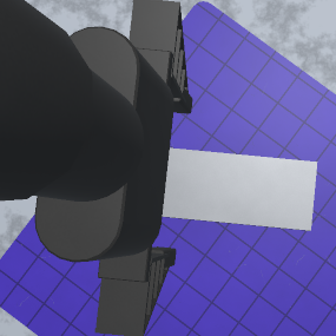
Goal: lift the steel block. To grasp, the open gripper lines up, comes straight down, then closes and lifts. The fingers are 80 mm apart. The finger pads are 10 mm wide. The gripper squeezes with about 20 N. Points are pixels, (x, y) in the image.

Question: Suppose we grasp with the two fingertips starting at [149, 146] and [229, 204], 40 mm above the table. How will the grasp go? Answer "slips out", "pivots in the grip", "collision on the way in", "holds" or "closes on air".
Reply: collision on the way in
